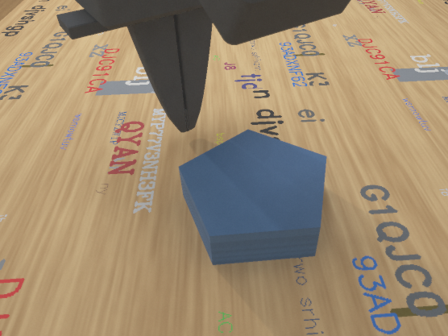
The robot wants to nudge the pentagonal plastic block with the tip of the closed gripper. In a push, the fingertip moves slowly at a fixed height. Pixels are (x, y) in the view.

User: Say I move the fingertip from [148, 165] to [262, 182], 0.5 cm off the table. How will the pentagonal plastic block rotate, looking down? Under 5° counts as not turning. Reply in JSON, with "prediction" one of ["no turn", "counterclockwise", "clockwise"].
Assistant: {"prediction": "clockwise"}
